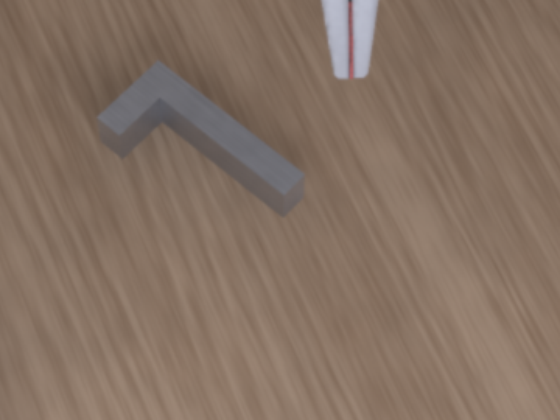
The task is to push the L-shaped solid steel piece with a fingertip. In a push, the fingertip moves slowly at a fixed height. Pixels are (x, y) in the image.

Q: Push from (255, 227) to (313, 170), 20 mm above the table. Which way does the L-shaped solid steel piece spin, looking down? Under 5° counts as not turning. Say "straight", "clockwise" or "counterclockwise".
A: counterclockwise
